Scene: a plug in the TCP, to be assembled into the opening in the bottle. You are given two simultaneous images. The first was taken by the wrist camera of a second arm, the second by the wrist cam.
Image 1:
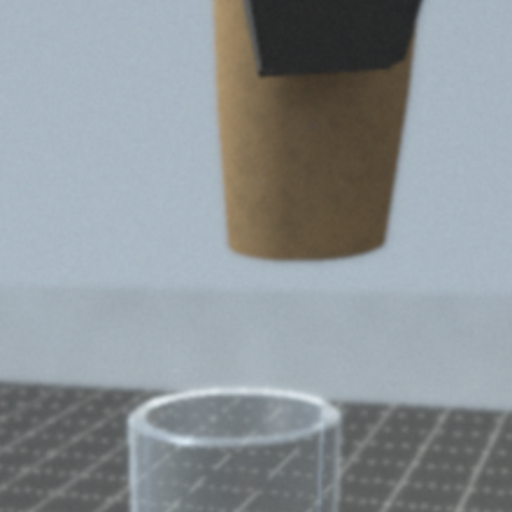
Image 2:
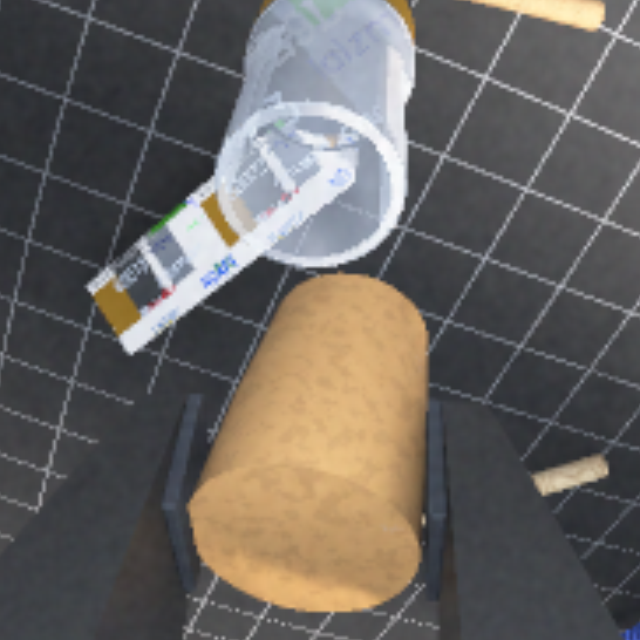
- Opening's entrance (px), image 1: (233, 413)
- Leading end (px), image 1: (305, 242)
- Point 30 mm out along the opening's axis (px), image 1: (235, 186)
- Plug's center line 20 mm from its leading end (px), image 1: (311, 84)
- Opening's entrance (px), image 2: (309, 189)
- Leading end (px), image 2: (350, 336)
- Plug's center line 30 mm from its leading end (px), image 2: (311, 502)
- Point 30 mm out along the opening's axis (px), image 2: (289, 314)
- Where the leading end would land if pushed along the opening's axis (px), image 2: (356, 247)
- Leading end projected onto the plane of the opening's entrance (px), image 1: (301, 398)
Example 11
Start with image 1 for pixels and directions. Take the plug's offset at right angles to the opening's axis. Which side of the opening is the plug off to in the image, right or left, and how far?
Right, 9.3 mm
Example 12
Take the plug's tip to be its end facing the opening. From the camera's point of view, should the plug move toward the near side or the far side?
Toward the near side.
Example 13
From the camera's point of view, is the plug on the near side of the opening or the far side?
The far side.
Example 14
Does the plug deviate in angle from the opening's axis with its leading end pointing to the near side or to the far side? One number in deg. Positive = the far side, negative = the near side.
+6
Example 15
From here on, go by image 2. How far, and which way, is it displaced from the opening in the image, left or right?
8.2 mm right
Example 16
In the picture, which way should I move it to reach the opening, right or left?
left
